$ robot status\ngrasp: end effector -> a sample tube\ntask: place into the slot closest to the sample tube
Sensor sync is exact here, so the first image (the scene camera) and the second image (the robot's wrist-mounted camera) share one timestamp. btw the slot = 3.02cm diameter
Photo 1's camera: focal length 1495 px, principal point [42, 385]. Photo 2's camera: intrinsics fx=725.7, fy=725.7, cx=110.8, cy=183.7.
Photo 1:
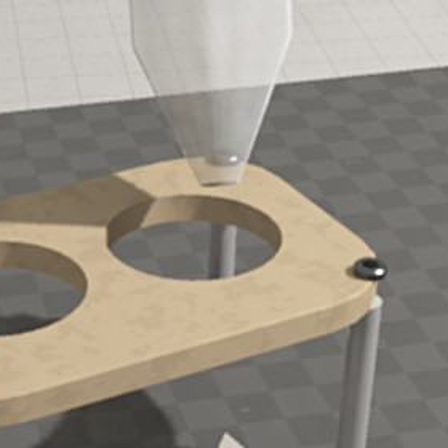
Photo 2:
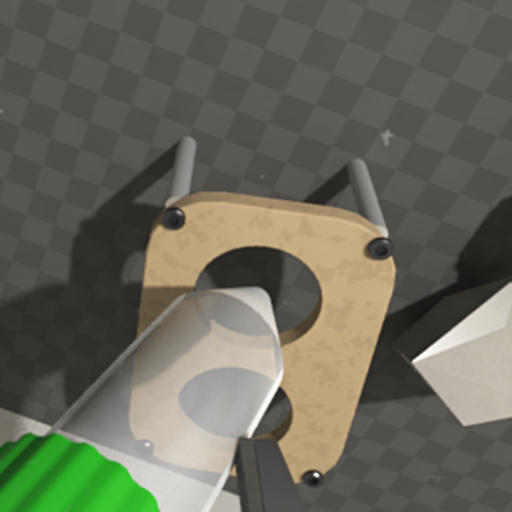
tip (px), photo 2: [256, 300]
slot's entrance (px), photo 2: [256, 299]
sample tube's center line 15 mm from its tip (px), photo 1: [214, 93]
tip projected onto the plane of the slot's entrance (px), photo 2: [255, 279]

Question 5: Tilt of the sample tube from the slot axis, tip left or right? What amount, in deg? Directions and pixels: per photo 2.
18.7 degrees right

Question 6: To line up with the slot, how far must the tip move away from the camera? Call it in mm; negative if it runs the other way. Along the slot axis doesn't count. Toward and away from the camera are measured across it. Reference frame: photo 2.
5.6

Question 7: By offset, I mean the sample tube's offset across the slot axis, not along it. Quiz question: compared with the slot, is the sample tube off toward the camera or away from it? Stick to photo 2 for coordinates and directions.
Toward it
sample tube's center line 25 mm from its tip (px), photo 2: [215, 354]
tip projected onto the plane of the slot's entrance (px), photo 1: [217, 225]
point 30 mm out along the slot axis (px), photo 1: [198, 69]
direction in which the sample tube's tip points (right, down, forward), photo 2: [0.48, -0.30, 0.82]
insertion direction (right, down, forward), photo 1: [0.03, 0.82, 0.57]

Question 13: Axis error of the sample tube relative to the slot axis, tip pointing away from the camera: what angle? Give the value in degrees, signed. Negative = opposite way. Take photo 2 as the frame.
9.2

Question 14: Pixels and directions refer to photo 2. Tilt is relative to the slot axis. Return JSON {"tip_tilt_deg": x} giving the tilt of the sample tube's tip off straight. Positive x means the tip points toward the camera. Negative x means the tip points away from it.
{"tip_tilt_deg": -9.2}
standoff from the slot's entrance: 7.9 mm
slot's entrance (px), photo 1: [192, 235]
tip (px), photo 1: [219, 184]
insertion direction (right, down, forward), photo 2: [0.16, -0.46, 0.87]
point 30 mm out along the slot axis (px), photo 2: [258, 388]

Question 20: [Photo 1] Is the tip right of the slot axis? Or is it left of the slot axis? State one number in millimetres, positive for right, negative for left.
4.1

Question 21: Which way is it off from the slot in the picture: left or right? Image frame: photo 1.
Right
